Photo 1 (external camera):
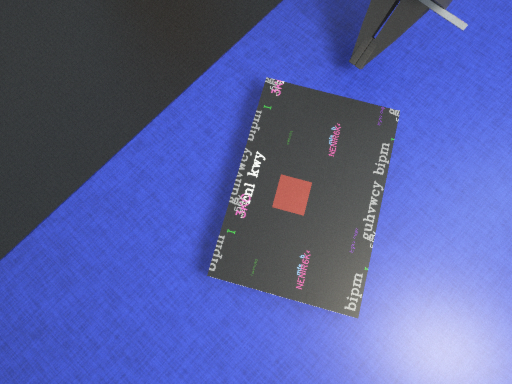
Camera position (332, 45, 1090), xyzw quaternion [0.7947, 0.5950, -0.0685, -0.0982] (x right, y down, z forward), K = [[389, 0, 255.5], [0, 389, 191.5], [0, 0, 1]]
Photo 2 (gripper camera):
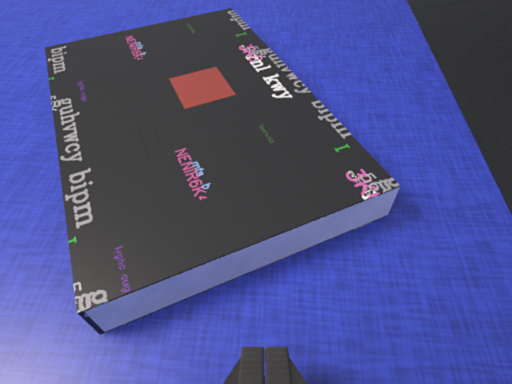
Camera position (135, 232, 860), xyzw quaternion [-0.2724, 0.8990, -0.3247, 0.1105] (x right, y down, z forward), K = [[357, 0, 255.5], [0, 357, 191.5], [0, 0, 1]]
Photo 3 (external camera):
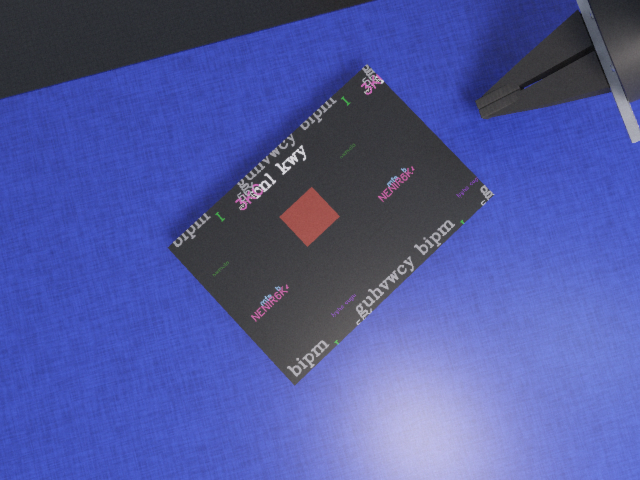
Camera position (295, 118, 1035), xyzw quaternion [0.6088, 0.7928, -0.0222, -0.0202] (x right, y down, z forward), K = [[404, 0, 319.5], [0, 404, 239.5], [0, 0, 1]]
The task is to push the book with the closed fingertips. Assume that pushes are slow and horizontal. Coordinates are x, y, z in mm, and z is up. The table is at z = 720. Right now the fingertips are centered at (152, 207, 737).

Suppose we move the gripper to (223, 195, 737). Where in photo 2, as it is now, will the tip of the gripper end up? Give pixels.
(135, 236)

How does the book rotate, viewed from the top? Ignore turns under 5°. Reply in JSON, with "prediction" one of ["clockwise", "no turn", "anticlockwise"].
{"prediction": "clockwise"}

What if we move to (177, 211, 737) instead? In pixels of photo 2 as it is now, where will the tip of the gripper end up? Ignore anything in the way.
(196, 331)

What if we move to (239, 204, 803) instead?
(1, 99)

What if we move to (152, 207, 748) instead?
(264, 356)
